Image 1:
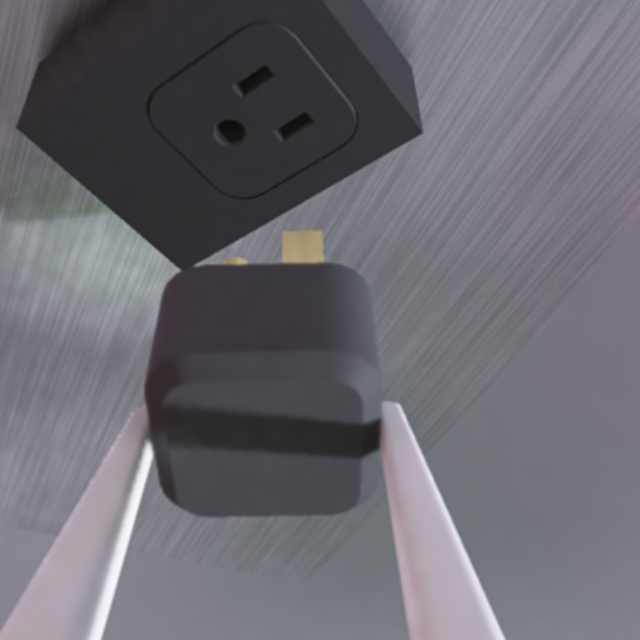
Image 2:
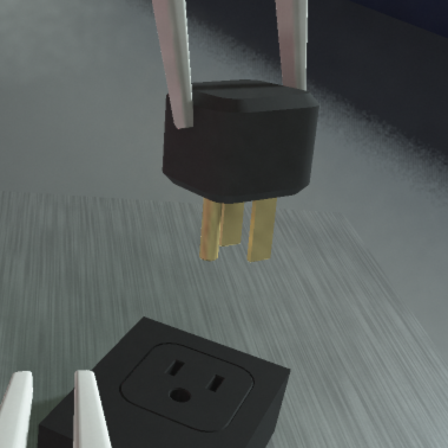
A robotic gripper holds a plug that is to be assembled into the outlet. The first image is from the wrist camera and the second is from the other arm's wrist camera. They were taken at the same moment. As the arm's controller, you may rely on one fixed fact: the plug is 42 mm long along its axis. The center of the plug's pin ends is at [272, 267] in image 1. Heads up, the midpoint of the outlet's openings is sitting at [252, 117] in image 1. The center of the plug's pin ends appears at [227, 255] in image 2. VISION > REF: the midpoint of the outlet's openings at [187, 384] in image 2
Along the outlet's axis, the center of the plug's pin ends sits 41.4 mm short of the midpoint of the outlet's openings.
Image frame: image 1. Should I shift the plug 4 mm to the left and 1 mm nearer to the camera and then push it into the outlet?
No. Tilt the plug's rear end 9 degrees further from the camera, pivoting on its tip. Roll it 35 degrees anticlockwise, as seen from its rear end. Then make that move, and guide it straight in.
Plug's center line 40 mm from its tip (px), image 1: [266, 442]
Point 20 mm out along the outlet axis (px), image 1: [249, 181]
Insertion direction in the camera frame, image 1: [-0.01, -0.73, 0.68]
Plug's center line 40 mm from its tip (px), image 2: [241, 97]
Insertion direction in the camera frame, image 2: [-0.08, 0.85, 0.52]
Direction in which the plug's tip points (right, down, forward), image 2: [-0.01, 0.92, 0.40]
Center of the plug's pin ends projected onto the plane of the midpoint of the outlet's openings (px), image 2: [202, 383]
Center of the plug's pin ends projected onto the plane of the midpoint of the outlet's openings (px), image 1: [274, 121]
